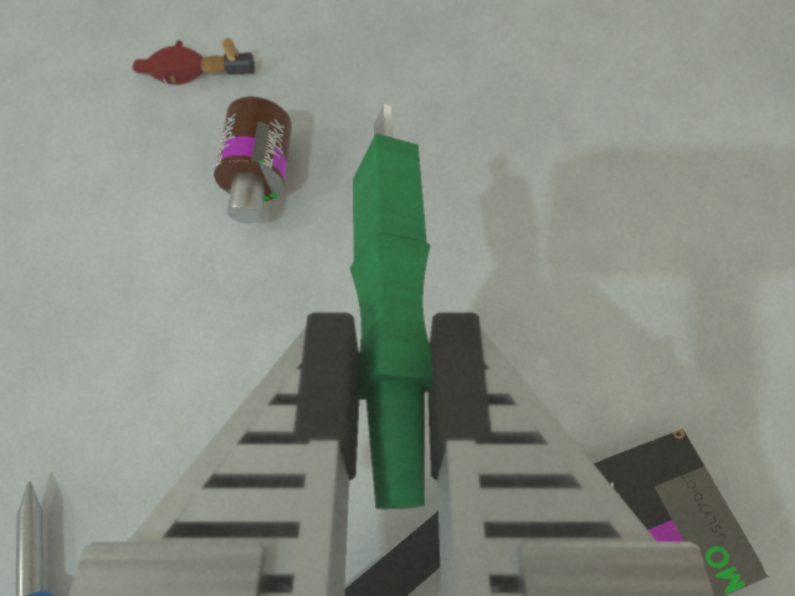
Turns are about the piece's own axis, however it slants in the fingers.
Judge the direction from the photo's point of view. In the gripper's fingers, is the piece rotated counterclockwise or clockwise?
Clockwise
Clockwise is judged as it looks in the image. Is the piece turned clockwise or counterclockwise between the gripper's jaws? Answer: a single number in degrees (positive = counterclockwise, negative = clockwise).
-23
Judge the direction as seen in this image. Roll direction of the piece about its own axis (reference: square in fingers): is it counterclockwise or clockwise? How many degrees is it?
Clockwise, 23 degrees
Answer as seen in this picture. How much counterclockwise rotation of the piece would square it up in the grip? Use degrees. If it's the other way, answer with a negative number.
23
